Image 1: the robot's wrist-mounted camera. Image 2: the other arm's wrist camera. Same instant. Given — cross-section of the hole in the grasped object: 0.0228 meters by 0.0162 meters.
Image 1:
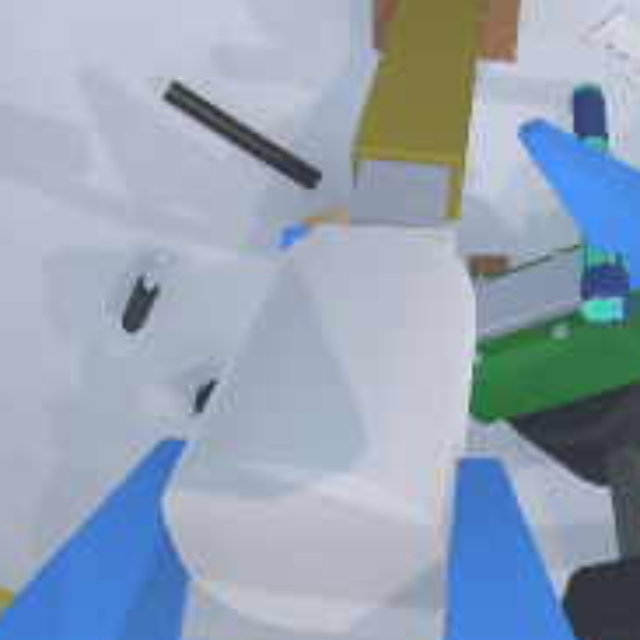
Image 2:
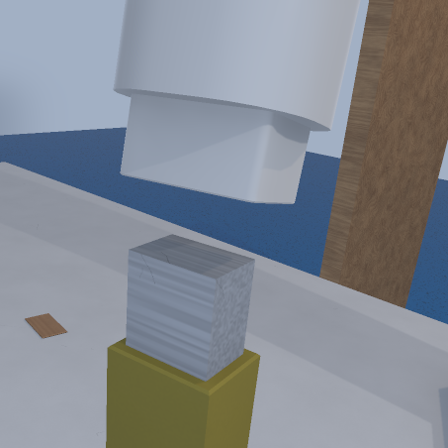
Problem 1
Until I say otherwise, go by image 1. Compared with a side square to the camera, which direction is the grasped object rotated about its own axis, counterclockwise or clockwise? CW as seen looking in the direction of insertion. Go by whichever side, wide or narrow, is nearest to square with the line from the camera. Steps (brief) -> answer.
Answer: Across its leading end, its midline runs from (319, 269) to (455, 274)
Square to the camera, that would run from (320, 251) to (453, 292)
So it's rolled about 18° counterclockwise
Answer: Counterclockwise
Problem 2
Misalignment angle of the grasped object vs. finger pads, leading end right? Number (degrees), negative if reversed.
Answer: 1
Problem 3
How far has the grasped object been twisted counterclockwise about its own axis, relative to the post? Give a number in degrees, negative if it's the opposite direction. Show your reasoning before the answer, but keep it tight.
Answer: Across its leading end, its midline runs from (319, 269) to (455, 274)
Matched to the post, that would run from (318, 264) to (455, 279)
So it's rolled about 5° counterclockwise
Answer: 5
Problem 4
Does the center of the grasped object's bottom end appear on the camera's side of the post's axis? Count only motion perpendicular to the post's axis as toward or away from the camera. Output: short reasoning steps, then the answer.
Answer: Image 1: leading end at (386, 272), post at (393, 246)
Image 2: leading end at (209, 189), post at (191, 254)
Let g be the gap along the axis, d the offset away from image 1's camera, and s the offset to the right in image 1
s ≈ -0.5 mm
In image 1 it looks 5.6 mm out along the axis: 0.68 g + 0.73 d = 5.6
In image 2 it looks 13.0 mm out along the axis: 0.94 g - 0.25 d - 0.24 s = 13.0
Solving: g = 12.6 mm, d = -4.1 mm
Answer: Yes
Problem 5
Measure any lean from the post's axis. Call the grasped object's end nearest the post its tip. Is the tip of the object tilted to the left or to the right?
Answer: The tip is tilted to the right.
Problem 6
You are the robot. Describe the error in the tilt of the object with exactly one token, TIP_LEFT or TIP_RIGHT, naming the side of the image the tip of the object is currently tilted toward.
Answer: TIP_RIGHT
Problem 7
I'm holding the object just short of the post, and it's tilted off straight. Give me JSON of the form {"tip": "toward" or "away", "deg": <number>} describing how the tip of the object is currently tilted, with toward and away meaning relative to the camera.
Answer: {"tip": "away", "deg": 11}
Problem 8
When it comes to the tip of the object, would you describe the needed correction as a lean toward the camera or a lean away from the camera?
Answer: Toward
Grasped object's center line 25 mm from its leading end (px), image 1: (365, 342)
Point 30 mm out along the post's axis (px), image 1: (374, 346)
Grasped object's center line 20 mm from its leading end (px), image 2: (228, 84)
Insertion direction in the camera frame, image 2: [-0.07, 0.91, 0.40]
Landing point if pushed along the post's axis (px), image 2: (203, 249)
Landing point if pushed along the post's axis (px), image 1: (394, 232)
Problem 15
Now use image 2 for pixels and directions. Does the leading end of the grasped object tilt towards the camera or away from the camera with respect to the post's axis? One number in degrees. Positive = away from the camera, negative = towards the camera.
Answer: -10
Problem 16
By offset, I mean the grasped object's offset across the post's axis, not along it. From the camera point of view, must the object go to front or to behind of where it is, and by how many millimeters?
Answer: To front, 3.3 mm
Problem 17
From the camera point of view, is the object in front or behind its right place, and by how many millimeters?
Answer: Behind, 3.3 mm
